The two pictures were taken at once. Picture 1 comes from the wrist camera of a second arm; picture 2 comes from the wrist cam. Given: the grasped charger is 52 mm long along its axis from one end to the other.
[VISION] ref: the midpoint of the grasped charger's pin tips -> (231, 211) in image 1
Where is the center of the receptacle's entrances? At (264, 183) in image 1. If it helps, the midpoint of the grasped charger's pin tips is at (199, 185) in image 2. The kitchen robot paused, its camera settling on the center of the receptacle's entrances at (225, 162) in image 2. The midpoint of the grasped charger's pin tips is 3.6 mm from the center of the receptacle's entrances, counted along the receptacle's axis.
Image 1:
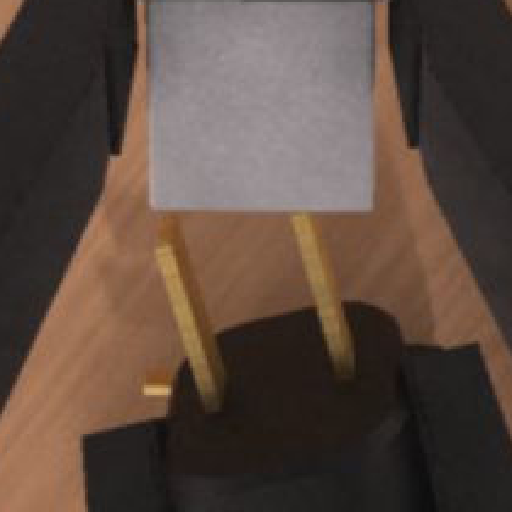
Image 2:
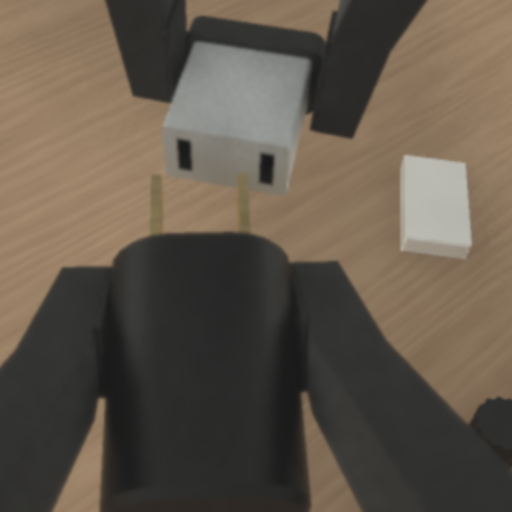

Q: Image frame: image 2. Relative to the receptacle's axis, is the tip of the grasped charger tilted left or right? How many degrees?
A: 15° left

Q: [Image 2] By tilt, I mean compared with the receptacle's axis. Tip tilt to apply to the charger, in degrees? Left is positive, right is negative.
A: -15°

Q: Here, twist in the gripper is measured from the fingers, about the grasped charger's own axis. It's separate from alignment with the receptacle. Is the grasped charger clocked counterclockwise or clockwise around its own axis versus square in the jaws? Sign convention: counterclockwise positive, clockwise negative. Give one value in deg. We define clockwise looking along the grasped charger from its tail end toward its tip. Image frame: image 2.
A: 0

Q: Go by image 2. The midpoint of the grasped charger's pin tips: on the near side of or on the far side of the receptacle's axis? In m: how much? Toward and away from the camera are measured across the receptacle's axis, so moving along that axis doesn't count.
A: 0.003 m to the far side

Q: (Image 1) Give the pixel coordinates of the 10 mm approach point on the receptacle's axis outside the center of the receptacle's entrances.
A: (265, 286)

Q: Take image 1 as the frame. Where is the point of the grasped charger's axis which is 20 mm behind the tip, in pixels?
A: (287, 399)

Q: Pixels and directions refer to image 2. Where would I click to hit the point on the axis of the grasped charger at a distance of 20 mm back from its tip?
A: (201, 298)

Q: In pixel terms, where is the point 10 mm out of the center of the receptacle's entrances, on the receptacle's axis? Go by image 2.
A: (209, 213)

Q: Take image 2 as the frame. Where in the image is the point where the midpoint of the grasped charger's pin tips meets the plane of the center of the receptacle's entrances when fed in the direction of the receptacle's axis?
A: (205, 167)

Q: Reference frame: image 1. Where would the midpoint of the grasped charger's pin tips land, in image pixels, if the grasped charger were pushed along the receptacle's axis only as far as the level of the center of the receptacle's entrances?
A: (230, 174)
